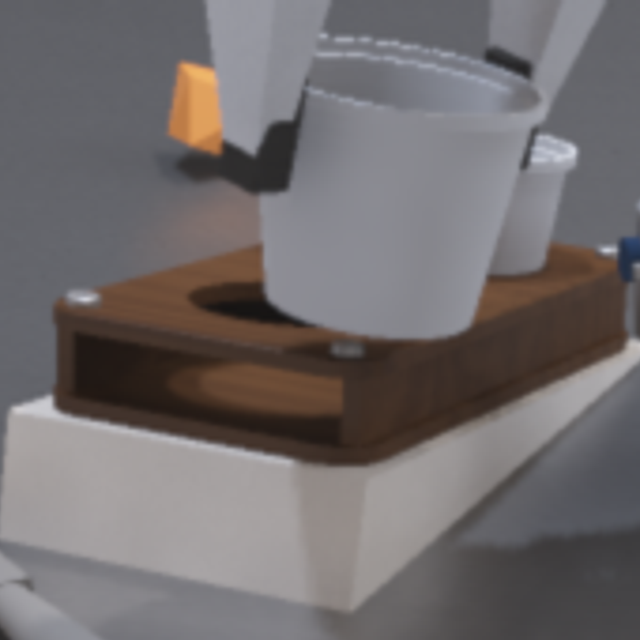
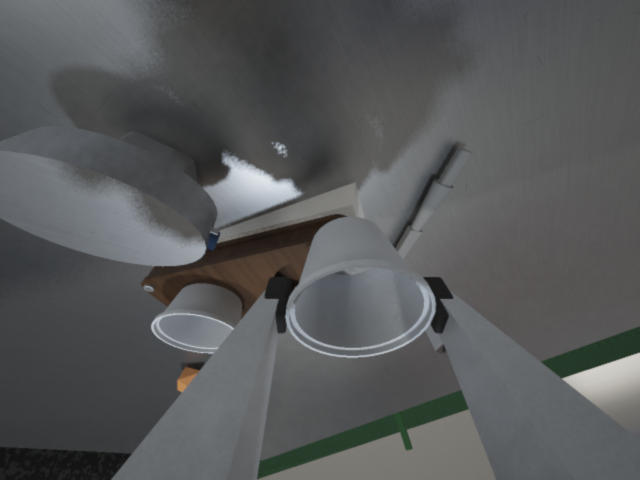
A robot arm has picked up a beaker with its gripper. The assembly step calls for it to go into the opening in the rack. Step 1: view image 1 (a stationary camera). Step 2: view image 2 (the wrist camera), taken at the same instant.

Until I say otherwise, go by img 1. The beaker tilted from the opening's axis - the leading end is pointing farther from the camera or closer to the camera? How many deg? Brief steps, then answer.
If it were straight, the beaker would be seen about 78° from end-on
It's seen about 74° from end-on
Its tail end leans 78 - 74 = 4° closer to the camera, so its leading end points farther from the camera
Answer: 4° farther
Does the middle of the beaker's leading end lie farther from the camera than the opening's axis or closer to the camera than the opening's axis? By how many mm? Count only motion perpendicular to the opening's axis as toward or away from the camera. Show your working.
Img 1: leading end at [369, 305], opening at [295, 303]
Img 2: leading end at [348, 248], opening at [305, 283]
Let g be the gap along the axis, d the offset away from img 1's camera, and s the offset to the right in img 1
s ≈ 11.3 mm
In img 1 it looks 0.6 mm out along the axis: 0.98 g + 0.2 d = 0.6
In img 2 it looks 16.3 mm across the axis (right is positive): -0.66 d - 0.76 s = 16.3
Solving: g = 8.3 mm, d = -37.7 mm
Answer: 37.7 mm closer
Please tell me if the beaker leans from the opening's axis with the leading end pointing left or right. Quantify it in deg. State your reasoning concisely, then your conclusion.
Leading end at [369, 305]
30 mm back along its center line: [393, 100]
If it were straight, that would be at [379, 95]
The difference has a component of 13.6 px right
At about 7.07 px/mm, that's 13.6 / 7.07 = 1.9 mm
Its tail end leans asin(1.9 / 30) = 4° that way, so its leading end points left
Answer: 4° left
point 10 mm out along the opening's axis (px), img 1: [297, 241]
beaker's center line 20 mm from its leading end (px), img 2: [354, 285]
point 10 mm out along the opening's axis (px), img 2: [304, 299]
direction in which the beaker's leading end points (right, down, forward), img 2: [-0.02, -0.59, 0.81]
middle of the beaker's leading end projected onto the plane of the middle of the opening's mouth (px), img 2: [346, 234]
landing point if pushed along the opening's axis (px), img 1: [366, 361]
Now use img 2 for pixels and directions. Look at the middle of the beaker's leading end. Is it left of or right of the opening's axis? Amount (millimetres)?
19.6 mm right
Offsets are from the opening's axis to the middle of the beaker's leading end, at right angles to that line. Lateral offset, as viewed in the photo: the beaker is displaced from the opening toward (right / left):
Right
